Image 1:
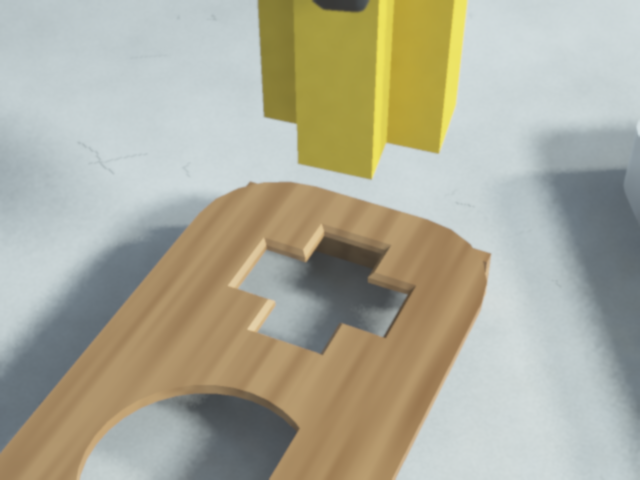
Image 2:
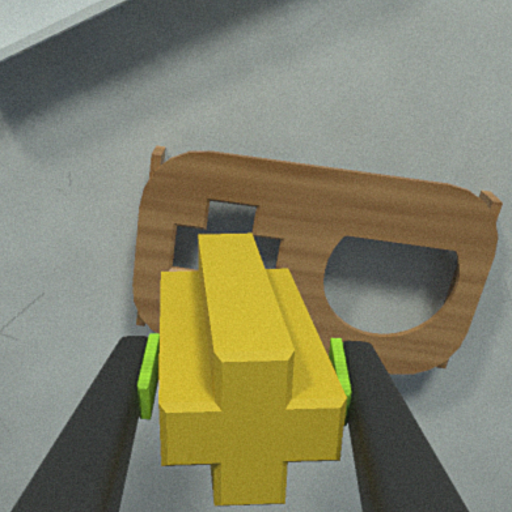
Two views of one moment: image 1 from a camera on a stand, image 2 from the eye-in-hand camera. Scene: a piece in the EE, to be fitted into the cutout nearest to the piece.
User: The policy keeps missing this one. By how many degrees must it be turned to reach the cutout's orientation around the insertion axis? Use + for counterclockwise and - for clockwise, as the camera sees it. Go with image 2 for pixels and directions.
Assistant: -8°
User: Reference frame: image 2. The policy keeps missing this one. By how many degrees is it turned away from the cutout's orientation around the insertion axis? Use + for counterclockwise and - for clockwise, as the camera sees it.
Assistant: 8°
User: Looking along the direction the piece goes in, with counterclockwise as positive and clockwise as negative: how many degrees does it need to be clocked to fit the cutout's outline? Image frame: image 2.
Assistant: -8°
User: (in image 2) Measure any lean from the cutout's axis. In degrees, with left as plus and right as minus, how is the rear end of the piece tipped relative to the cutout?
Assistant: -6°
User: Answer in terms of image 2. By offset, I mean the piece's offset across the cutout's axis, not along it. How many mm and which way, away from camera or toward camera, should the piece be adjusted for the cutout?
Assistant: 7.2 mm away from the camera.
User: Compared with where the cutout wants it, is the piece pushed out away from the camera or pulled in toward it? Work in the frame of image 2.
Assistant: Pulled in
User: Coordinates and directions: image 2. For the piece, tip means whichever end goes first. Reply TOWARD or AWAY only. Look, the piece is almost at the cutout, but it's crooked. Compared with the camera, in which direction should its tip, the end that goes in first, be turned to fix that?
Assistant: TOWARD
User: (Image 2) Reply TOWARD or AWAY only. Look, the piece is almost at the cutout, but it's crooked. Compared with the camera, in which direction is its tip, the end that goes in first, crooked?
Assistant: AWAY
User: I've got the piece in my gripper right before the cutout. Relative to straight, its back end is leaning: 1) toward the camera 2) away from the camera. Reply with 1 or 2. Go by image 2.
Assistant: 1
